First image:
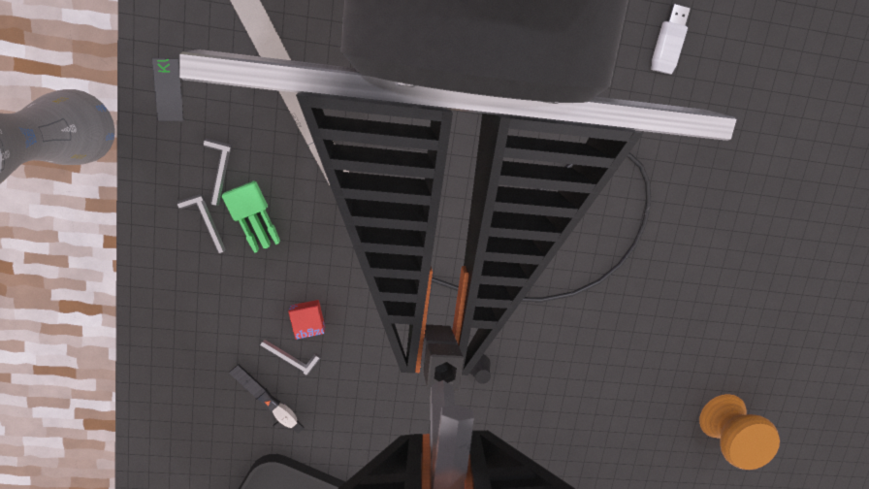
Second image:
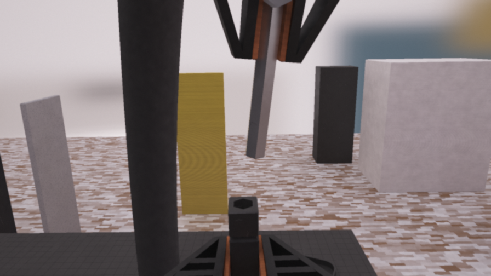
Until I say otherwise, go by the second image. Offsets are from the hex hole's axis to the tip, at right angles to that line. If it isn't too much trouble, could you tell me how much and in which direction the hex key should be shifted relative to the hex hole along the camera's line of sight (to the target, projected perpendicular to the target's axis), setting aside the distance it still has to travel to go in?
3 mm away from the camera
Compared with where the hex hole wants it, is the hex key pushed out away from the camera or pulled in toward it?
Pulled in
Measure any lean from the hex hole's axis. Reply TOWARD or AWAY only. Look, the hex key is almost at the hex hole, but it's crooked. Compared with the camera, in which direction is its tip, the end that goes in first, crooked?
AWAY
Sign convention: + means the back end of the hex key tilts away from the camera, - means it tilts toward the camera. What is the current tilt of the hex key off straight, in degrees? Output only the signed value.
-3
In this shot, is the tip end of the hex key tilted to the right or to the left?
It's tilted to the left.
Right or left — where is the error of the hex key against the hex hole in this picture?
Right
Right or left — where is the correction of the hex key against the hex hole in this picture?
Left
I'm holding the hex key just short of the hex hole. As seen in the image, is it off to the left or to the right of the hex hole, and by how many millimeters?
To the right, 4 mm
